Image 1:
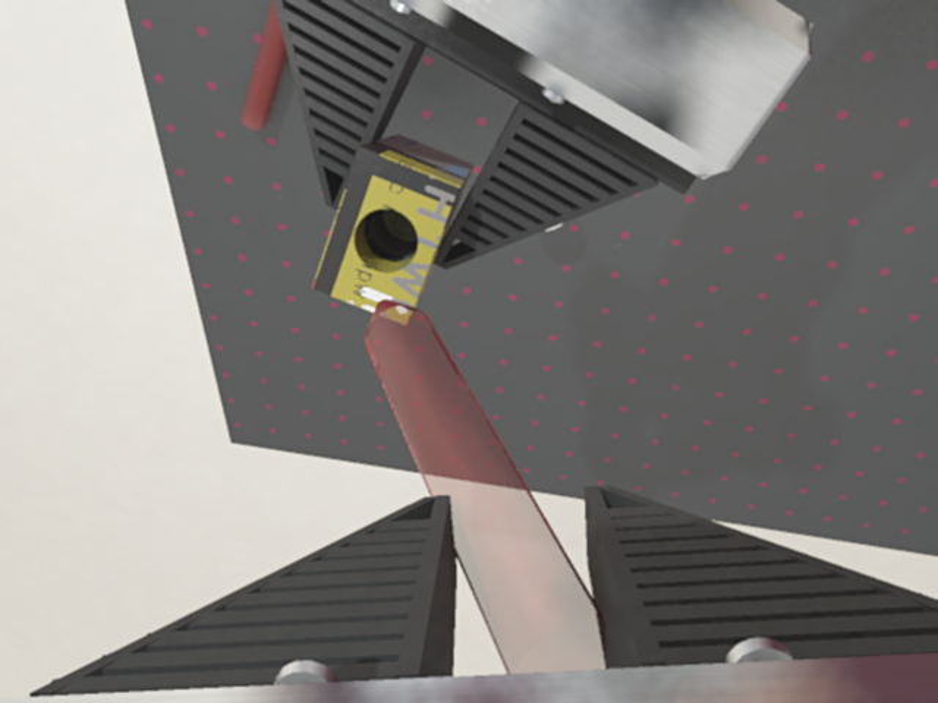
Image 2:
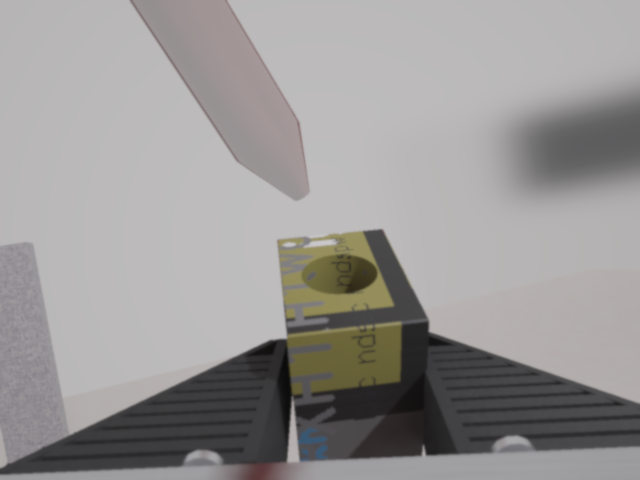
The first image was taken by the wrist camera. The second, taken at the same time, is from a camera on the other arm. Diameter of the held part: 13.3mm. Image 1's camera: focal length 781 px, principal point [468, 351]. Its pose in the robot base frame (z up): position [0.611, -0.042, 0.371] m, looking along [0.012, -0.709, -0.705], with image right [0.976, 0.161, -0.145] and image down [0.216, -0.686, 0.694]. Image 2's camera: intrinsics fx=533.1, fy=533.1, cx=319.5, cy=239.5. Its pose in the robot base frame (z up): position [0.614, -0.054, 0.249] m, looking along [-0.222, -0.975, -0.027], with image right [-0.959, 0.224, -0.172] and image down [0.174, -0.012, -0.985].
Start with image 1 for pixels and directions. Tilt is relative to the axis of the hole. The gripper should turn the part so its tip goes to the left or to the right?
So the tip goes to the right.
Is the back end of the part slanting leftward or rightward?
It slants rightward.
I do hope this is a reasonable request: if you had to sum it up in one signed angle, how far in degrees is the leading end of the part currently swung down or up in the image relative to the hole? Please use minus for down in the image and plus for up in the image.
+15°
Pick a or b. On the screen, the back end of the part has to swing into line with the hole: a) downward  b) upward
b
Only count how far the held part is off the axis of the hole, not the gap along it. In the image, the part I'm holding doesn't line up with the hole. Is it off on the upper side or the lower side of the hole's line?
lower
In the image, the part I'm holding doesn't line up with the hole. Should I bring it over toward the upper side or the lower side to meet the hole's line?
upper
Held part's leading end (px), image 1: [384, 306]
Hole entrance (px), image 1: [386, 241]
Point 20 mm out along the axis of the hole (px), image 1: [369, 259]
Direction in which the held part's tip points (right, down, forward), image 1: [-0.33, -0.53, 0.78]
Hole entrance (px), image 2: [339, 273]
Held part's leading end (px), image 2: [302, 195]
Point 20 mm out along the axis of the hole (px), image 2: [335, 168]
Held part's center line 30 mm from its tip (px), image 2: [209, 49]
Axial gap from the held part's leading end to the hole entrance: 0.012 m
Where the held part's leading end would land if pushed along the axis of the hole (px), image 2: [306, 249]
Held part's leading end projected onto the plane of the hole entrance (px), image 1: [392, 292]
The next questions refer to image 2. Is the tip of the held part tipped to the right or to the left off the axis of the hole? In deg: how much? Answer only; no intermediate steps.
Right, 27°
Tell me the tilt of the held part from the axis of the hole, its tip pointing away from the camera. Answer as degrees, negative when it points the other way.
-4
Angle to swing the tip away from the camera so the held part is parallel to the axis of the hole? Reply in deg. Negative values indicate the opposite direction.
4
